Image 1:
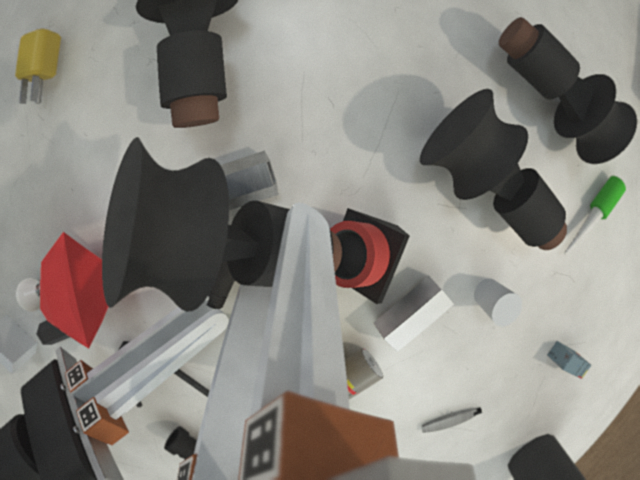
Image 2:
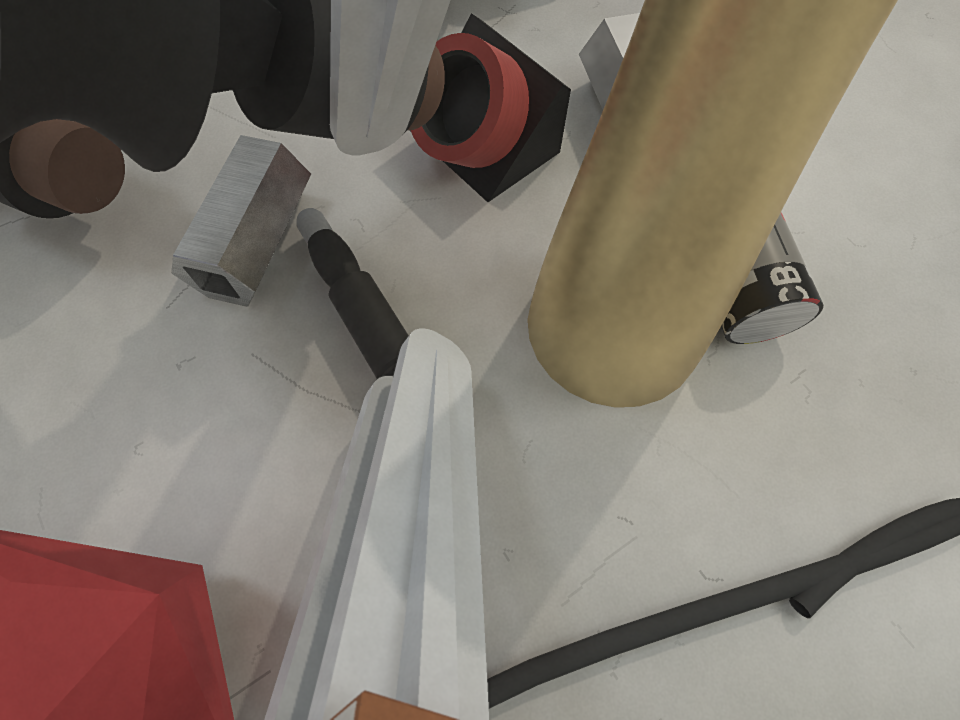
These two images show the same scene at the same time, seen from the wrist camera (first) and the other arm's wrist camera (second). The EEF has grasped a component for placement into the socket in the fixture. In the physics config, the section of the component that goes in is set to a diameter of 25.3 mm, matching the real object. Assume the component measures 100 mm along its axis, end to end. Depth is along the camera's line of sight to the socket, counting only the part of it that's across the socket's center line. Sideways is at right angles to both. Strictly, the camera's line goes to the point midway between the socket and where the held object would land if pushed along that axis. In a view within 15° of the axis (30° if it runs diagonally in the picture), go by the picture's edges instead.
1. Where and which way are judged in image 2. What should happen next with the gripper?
Swing the component's back end 5 deg toward the top of the picture and 5 deg nearer to the camera, pivoting on its leading end. Then slide it straight in.
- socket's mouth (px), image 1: (345, 254)
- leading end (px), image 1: (323, 254)
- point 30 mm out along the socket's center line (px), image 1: (308, 254)
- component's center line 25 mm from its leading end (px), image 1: (285, 248)
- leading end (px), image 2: (413, 83)
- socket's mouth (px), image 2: (452, 98)
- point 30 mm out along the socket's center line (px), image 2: (386, 72)
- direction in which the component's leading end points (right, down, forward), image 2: [0.63, -0.18, 0.76]
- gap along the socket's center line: 19 mm
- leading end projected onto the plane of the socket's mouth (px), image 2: (452, 98)
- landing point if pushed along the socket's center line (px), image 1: (345, 254)
